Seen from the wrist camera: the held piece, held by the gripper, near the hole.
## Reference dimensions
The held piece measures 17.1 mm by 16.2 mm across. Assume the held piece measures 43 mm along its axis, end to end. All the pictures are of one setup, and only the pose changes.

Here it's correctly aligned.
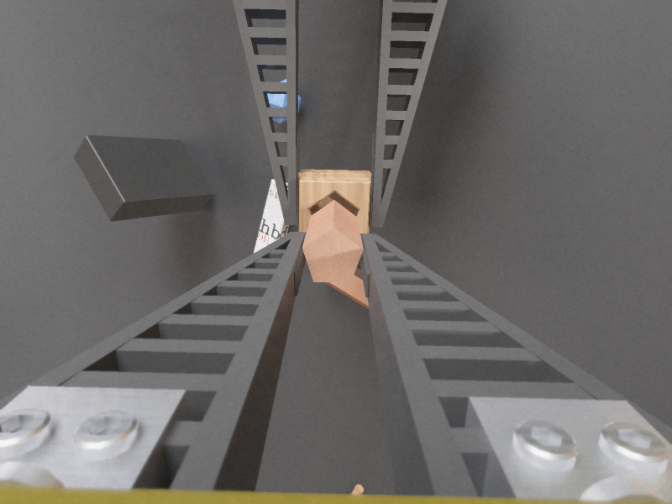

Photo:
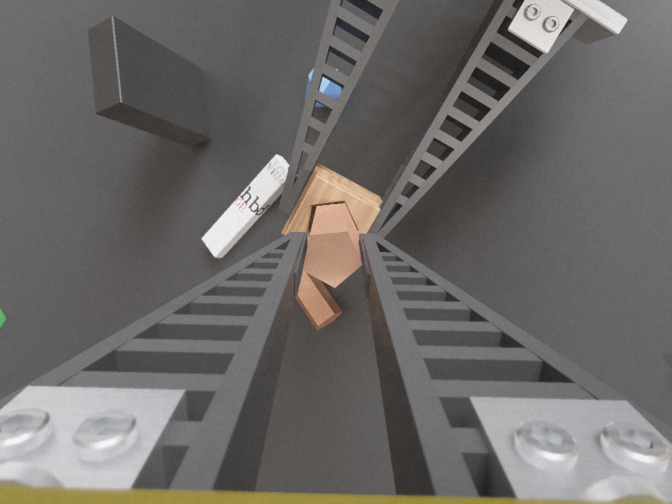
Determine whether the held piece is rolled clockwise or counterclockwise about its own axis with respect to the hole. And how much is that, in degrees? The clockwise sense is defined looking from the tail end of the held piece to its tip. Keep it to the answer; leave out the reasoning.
clockwise, 1.7°
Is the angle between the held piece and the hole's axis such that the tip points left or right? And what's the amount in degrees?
0.0°
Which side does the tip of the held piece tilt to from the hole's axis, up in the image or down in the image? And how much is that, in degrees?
0.0°

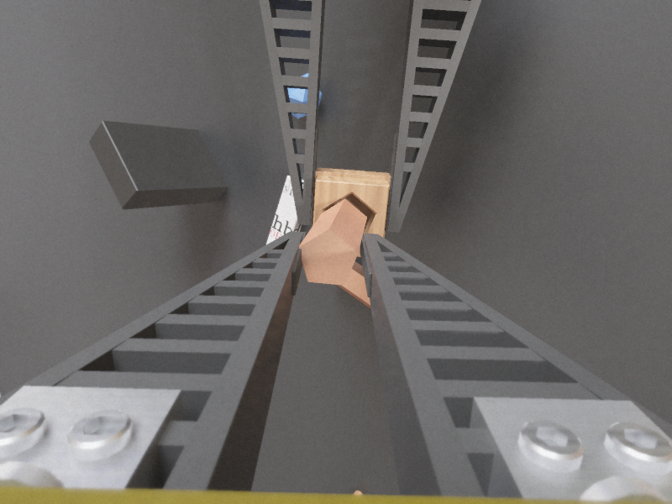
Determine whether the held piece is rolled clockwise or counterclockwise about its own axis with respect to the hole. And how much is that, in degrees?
counterclockwise, 1.1°
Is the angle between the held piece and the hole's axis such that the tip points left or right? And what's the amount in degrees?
right, 4.6°
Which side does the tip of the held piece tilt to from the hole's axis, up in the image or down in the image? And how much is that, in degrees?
up, 0.9°
